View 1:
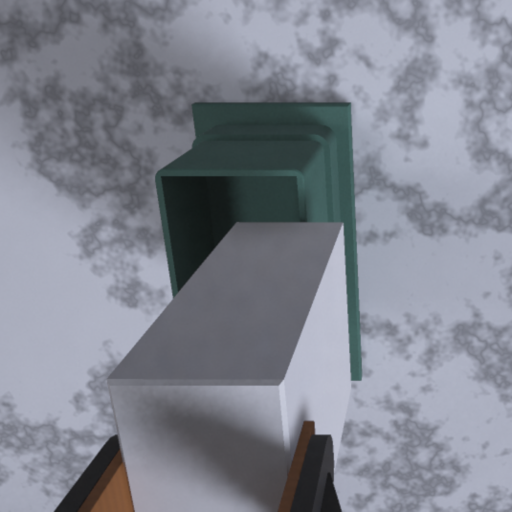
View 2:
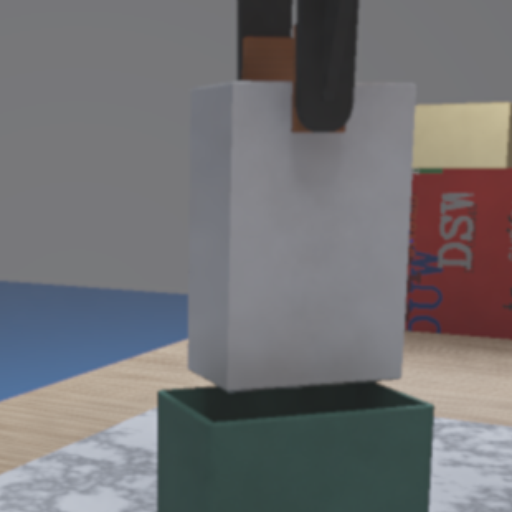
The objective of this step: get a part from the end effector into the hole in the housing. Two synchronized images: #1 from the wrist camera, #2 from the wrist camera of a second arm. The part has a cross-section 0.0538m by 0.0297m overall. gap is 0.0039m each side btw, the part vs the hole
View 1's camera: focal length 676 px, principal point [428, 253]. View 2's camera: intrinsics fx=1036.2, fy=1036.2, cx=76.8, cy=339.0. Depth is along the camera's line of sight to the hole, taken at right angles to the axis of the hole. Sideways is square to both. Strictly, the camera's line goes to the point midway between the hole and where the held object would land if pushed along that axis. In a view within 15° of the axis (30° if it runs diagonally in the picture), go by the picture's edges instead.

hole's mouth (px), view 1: [240, 278]
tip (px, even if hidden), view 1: [297, 308]
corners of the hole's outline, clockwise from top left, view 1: [160, 175], [296, 175], [310, 370], [189, 370]
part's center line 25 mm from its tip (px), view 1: [279, 350]
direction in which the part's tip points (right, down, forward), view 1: [0.00, -0.37, 0.93]
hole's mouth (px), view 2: [291, 397]
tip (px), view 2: [292, 375]
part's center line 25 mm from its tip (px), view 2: [294, 291]
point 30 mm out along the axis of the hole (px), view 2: [294, 289]
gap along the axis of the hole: 2 mm
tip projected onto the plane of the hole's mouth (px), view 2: [291, 382]
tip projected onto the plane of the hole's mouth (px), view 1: [298, 304]
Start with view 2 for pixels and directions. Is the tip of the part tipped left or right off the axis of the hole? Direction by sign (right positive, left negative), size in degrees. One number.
0
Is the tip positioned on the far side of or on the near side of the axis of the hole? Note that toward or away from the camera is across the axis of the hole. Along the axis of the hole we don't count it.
far side
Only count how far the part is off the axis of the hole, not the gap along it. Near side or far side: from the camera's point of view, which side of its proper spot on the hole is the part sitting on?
Far side
